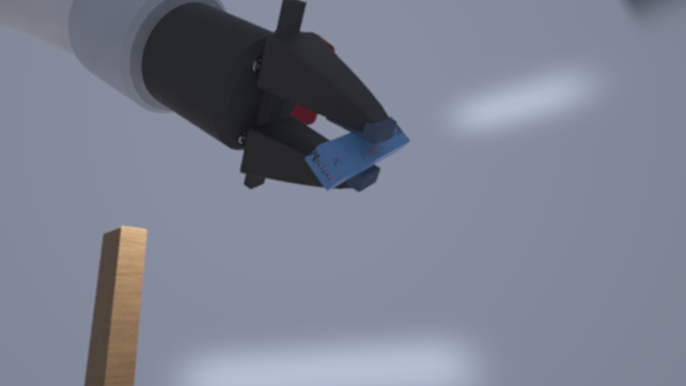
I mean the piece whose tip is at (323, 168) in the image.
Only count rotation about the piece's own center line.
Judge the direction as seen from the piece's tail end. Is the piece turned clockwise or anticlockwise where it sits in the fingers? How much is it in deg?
28° anticlockwise
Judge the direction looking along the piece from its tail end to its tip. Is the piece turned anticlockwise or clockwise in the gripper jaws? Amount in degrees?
28° anticlockwise
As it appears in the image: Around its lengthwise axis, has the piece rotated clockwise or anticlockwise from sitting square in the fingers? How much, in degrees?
28° clockwise
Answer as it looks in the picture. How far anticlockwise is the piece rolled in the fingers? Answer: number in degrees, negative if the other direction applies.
-28
